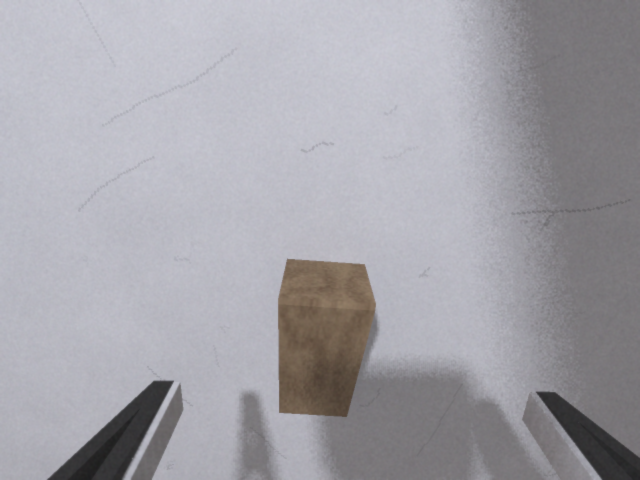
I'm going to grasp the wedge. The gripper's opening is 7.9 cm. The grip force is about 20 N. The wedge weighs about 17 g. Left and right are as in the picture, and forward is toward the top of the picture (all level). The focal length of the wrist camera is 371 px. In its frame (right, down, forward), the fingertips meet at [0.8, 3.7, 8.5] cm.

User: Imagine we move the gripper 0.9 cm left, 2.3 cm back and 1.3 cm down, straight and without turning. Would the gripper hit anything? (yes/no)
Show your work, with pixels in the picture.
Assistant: Path of the gripper's tip: [354, 400] to [315, 428]
Height above the table: 5.0 cm to 3.7 cm
Nothing is in the way.
Answer: no
